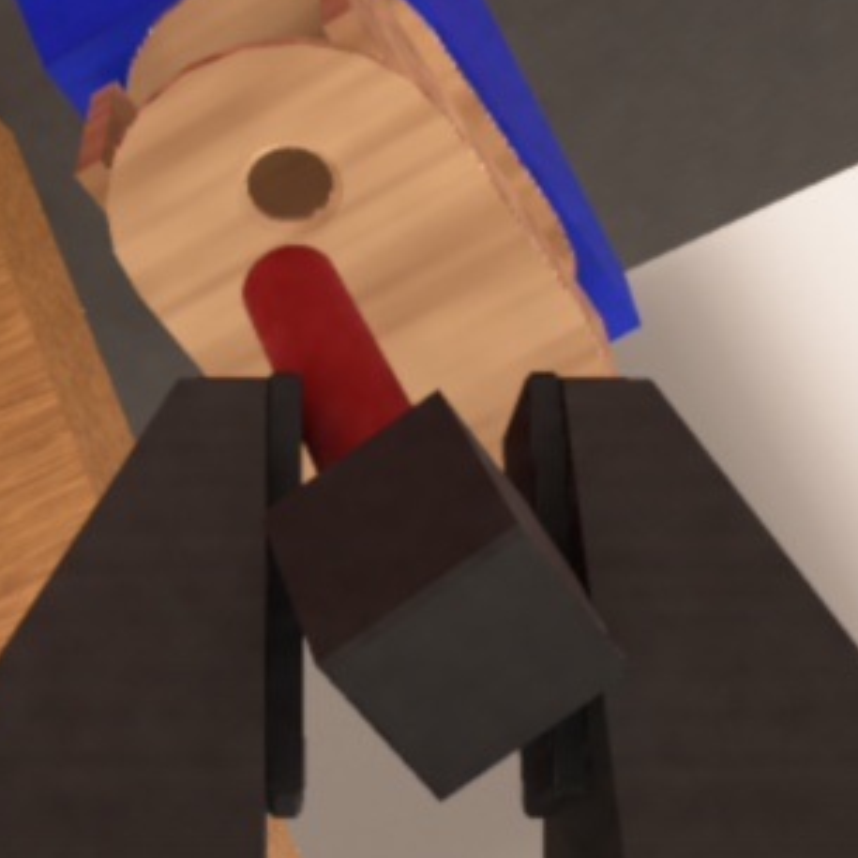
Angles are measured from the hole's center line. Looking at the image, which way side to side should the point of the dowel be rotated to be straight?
Right
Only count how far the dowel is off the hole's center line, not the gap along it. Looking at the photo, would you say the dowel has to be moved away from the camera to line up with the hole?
Yes
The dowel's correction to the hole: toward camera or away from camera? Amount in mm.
Away from camera, 4 mm.
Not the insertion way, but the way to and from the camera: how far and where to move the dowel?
4 mm farther from the camera
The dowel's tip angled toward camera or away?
away
